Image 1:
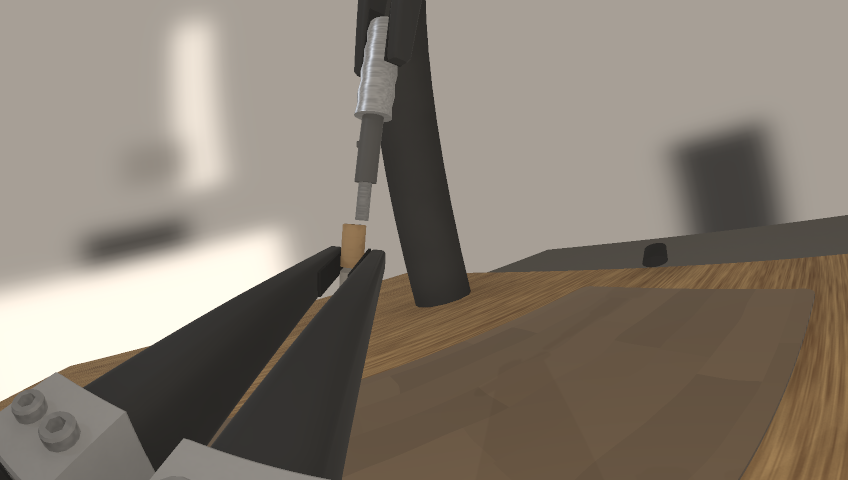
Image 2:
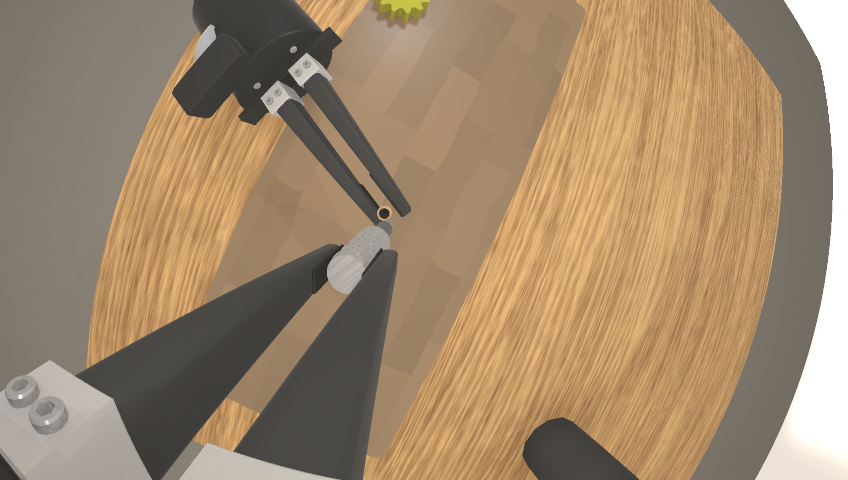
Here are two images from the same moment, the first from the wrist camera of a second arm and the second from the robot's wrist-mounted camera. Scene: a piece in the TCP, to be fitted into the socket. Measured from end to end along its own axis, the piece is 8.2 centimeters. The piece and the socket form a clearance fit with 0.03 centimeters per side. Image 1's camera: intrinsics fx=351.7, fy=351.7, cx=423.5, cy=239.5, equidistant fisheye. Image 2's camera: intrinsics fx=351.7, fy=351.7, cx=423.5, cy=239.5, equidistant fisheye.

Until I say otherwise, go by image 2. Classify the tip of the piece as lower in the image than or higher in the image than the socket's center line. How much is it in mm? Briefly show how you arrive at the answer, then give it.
Tip at [389, 223], socket at [384, 213]
Gap along the axis ≈ 1.6 mm
Pushed straight in, it lands at [389, 223]
Its miss has a component of 9.8 px down in the image
Scale that way ≈ 1.78 px/mm
Offset = 9.8 / 1.78 = 5.5 mm
Answer: 5.5 mm lower
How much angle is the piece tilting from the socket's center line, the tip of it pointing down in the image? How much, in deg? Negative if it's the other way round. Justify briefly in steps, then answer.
Tip at [389, 223]
50 mm back along its center line: [368, 248]
If it were straight, that would be at [369, 246]
The difference has a component of 1.8 px down in the image
At about 2.35 px/mm, that's 1.8 / 2.35 = 0.8 mm
Its tail end leans asin(0.8 / 50) = 1° that way, so its tip points up in the image
Answer: -1
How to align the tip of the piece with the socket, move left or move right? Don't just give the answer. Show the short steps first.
Tip at [389, 223], socket at [384, 213]
Gap along the axis ≈ 1.6 mm
Pushed straight in, it lands at [389, 223]
Its miss has a component of 5.1 px right
Scale that way ≈ 1.78 px/mm
Offset = 5.1 / 1.78 = 2.9 mm
Answer: left
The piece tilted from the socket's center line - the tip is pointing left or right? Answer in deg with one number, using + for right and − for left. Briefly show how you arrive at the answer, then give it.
Tip at [389, 223]
50 mm back along its center line: [368, 248]
If it were straight, that would be at [369, 246]
The difference has a component of 1.2 px left
At about 2.36 px/mm, that's 1.2 / 2.36 = 0.5 mm
Its tail end leans asin(0.5 / 50) = 1° that way, so its tip points right
Answer: 1
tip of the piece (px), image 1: [361, 220]
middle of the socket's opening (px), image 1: [354, 224]
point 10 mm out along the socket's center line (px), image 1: [356, 196]
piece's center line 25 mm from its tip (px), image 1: [368, 154]
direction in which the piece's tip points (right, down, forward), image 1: [-0.09, 0.99, 0.04]
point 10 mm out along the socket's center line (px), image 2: [380, 216]
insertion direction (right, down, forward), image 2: [0.07, -0.23, 0.97]
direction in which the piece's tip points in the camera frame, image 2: [0.08, -0.25, 0.97]
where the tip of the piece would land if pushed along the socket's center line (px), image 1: [361, 224]
